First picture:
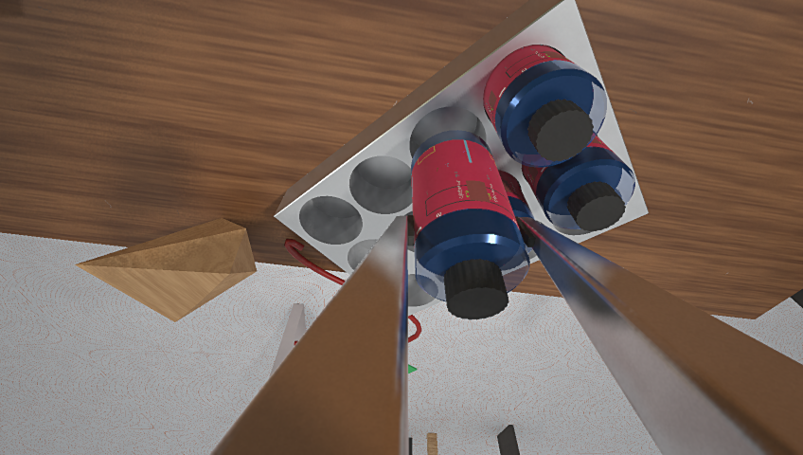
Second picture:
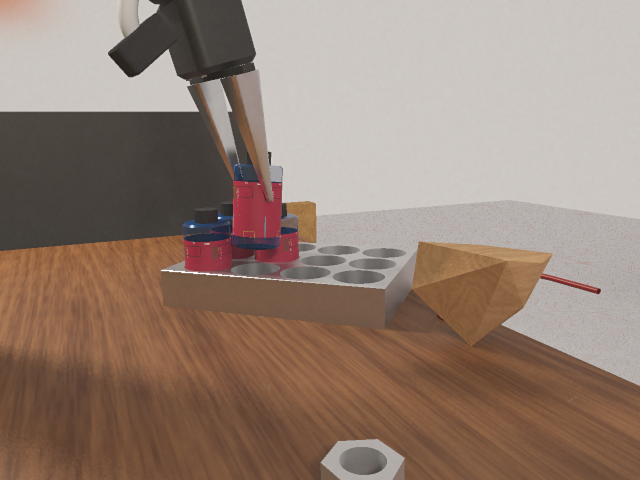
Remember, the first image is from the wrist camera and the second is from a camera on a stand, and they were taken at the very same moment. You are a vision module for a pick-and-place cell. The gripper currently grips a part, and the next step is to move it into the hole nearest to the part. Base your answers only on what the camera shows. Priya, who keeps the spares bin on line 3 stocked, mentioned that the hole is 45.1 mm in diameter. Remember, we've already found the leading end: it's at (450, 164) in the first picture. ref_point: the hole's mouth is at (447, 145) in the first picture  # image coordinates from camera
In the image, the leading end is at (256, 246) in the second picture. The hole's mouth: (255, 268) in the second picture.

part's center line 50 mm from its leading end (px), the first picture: (463, 231)
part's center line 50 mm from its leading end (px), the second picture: (257, 191)
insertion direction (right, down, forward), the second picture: [0.01, 0.98, 0.19]
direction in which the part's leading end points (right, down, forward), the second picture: [-0.05, 0.99, 0.13]
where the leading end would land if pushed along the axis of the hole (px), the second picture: (256, 268)
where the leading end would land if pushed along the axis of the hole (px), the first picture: (447, 147)

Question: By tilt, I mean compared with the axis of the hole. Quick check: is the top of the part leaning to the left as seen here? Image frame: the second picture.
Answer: No.

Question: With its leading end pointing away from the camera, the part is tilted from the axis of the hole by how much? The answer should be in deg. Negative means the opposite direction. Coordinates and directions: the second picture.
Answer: -3
